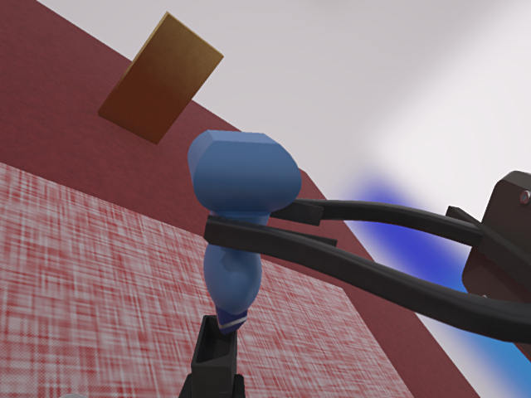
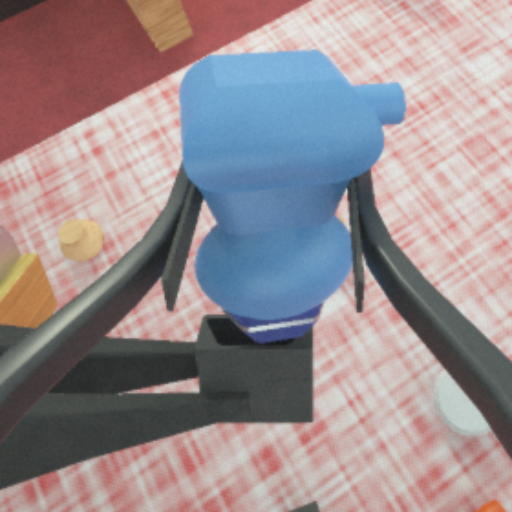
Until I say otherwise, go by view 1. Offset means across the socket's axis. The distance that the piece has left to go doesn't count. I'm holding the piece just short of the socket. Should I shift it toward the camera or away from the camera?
I should shift it toward the camera.

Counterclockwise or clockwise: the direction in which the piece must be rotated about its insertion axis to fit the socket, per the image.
clockwise

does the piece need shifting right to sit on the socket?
no

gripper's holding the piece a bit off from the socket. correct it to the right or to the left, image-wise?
to the left

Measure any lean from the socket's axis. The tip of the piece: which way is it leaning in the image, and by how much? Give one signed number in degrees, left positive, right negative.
3°
